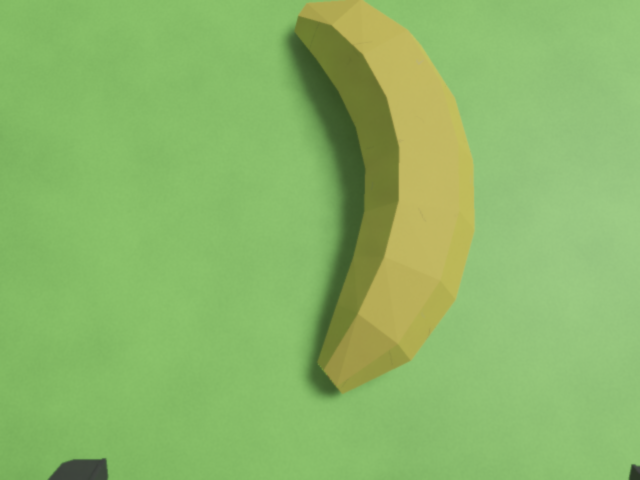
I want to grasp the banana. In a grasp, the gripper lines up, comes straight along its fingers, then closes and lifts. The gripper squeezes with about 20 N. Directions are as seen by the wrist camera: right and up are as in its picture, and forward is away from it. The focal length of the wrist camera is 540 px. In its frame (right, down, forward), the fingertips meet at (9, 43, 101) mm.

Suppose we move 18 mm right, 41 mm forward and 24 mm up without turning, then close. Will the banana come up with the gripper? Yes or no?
No

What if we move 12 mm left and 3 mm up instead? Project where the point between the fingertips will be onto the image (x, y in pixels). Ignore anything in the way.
(303, 453)

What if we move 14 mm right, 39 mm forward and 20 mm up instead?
(407, 328)
